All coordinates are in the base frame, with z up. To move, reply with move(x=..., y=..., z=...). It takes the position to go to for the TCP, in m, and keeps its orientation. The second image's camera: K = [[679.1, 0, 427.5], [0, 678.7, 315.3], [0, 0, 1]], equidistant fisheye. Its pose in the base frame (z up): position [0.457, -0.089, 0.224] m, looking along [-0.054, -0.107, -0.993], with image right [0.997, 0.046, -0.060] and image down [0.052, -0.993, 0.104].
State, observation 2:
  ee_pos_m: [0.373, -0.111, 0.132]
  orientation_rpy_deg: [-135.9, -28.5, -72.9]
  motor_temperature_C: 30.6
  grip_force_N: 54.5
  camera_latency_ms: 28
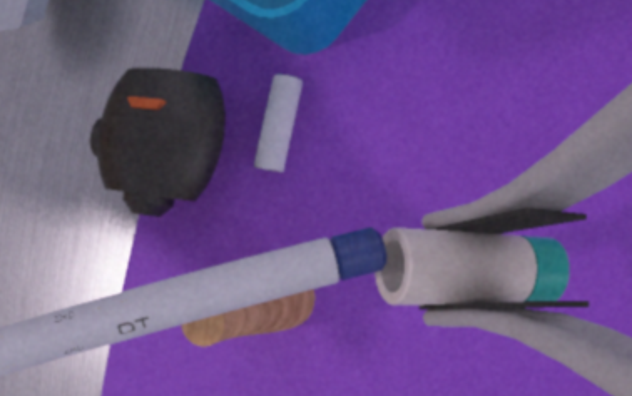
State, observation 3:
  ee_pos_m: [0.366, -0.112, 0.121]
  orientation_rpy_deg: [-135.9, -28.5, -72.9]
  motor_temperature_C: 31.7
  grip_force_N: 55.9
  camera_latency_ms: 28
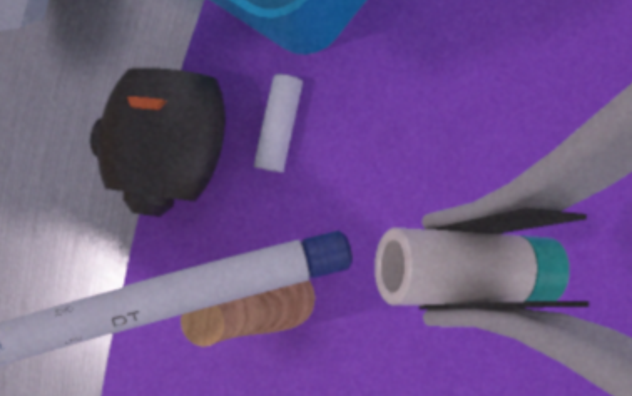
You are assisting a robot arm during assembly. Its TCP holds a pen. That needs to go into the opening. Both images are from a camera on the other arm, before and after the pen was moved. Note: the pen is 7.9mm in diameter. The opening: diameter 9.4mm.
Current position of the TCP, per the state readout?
[0.366, -0.112, 0.121]
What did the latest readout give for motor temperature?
31.7 C
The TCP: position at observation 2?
[0.373, -0.111, 0.132]
